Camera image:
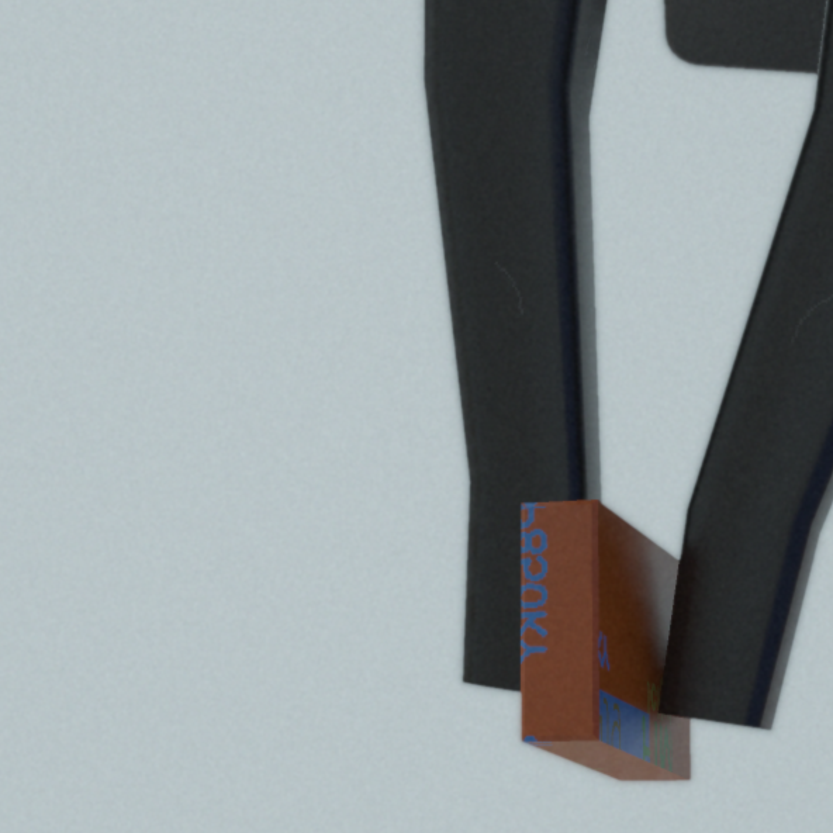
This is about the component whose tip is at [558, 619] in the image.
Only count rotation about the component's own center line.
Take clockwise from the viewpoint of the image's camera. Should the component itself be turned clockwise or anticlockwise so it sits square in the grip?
clockwise
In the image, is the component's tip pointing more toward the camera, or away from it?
toward
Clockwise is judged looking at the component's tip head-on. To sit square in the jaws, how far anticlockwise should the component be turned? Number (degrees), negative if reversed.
-9
